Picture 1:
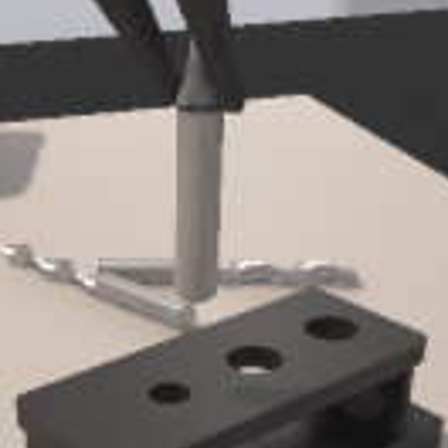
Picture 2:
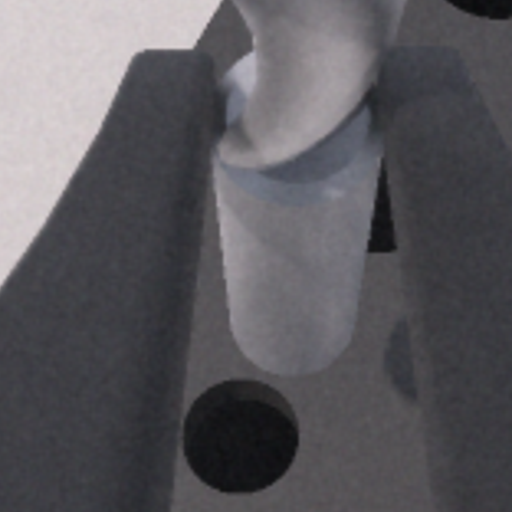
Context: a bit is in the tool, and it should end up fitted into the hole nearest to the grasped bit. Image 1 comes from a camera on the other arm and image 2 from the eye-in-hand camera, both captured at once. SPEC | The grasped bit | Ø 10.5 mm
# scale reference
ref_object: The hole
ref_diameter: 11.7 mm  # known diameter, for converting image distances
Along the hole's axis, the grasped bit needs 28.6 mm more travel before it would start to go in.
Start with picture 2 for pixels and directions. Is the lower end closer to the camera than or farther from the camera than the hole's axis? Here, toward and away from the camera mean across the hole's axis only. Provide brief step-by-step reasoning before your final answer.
Picture 2: lower end at (292, 317), hole at (240, 435)
Picture 1: lower end at (196, 294), hole at (169, 393)
Let g be the gap along the axis, d the offset away from picture 2's camera, and s the offset to the right in picture 2
s ≈ 6.5 mm
In picture 2 it looks 8.5 mm out along the axis: 0.27 g + 0.96 d - 0.06 s = 8.5
In picture 1 it looks 24.6 mm out along the axis: 0.87 g + 0.48 d - 0.12 s = 24.6
Solving: g = 28.5 mm, d = 1.2 mm
Final answer: farther
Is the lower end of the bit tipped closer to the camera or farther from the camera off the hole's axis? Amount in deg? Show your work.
If it were straight, the bit would be seen about 19° from end-on
It's seen about 14° from end-on
Its back end leans 19 - 14 = 5° closer to the camera, so its lower end points farther from the camera
Final answer: farther, 5 deg
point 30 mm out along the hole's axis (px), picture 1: (169, 288)
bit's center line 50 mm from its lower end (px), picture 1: (200, 93)
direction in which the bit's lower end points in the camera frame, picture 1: [0.03, 0.78, 0.62]
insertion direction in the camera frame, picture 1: [0.03, 0.84, 0.54]
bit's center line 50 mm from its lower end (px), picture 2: (297, 104)
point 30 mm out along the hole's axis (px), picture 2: (217, 338)
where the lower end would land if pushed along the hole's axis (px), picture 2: (303, 413)
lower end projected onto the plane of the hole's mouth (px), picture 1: (194, 394)
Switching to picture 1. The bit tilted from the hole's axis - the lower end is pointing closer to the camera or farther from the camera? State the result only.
farther
